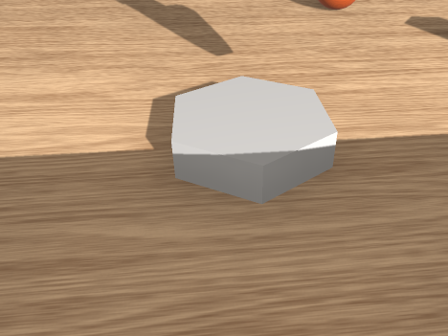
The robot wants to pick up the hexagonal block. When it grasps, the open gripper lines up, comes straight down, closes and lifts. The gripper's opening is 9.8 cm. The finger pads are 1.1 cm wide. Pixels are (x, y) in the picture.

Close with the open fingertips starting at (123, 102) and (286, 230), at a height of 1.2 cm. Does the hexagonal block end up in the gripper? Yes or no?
No
